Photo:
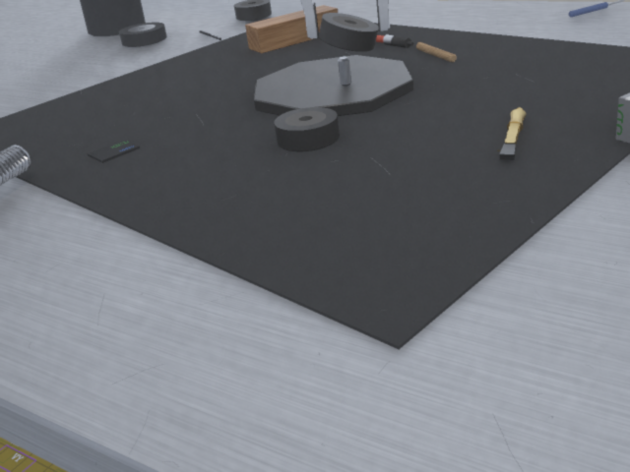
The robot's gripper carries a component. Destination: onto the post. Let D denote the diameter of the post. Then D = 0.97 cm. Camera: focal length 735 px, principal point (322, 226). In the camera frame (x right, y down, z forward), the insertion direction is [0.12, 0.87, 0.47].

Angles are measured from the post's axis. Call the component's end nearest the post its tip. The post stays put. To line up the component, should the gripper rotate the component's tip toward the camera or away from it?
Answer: Rotate the tip 2° toward the camera.
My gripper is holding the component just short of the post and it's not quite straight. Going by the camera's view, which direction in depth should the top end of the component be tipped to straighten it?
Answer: Away from the camera
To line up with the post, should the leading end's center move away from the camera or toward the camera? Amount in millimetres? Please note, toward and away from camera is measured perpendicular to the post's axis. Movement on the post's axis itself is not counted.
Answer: Unclear from this view: probably between 4 mm toward and 8 mm away. I'd look again from closer, or from another side.
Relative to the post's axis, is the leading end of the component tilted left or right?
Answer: left
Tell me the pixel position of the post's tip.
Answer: (343, 57)
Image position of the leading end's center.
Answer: (346, 42)
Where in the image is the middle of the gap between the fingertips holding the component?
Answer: (348, 34)
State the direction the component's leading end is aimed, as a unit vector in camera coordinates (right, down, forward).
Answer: [-0.19, 0.85, 0.49]
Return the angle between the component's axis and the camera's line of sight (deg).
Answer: 75
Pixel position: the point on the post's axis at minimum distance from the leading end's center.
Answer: (341, 42)
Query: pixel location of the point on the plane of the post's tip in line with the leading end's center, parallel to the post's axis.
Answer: (347, 57)
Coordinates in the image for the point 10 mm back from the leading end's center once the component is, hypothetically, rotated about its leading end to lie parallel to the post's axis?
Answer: (345, 29)
